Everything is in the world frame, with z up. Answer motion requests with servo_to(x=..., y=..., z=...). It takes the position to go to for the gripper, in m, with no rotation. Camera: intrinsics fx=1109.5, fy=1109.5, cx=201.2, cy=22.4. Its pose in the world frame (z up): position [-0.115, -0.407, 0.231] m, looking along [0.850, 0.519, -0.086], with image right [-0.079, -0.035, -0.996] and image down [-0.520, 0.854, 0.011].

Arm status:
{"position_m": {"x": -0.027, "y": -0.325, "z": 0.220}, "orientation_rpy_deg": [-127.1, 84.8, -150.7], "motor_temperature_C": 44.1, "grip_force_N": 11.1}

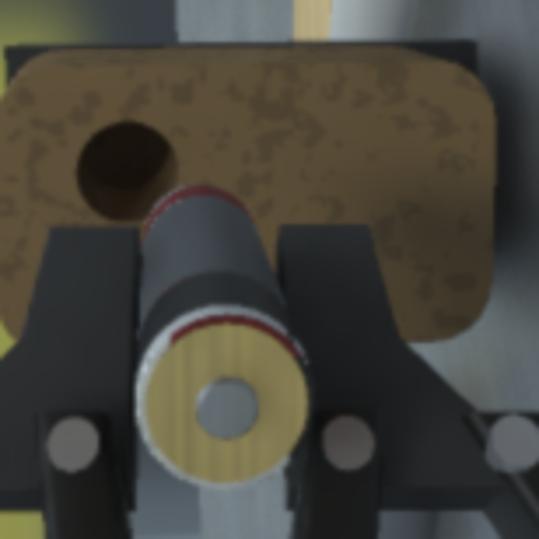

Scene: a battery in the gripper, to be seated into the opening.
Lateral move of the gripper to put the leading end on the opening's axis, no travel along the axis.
servo_to(x=-0.026, y=-0.328, z=0.228)
